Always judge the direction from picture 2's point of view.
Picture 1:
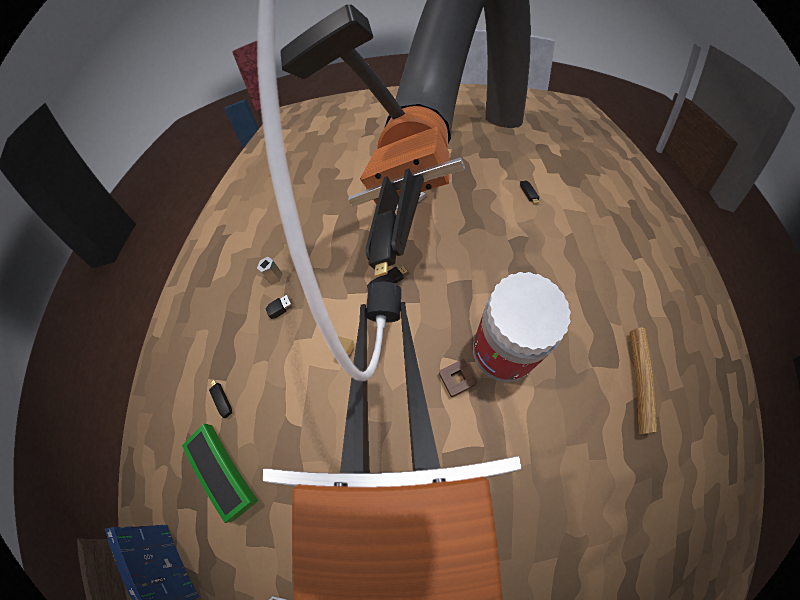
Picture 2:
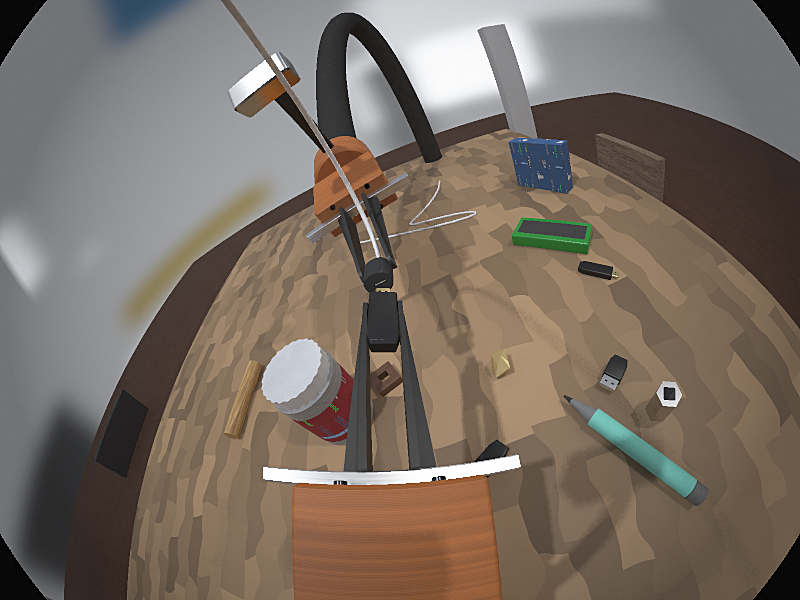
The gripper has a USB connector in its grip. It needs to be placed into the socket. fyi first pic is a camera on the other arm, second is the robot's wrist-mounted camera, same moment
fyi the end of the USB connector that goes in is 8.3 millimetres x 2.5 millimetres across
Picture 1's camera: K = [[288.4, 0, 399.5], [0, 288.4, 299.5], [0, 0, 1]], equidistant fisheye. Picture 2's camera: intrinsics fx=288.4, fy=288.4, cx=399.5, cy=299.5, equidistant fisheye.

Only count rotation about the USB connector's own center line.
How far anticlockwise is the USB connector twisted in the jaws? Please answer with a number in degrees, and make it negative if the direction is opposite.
-4.1

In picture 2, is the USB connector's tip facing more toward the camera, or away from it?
away

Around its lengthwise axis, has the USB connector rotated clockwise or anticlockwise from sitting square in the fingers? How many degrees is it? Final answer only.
clockwise, 4.1°
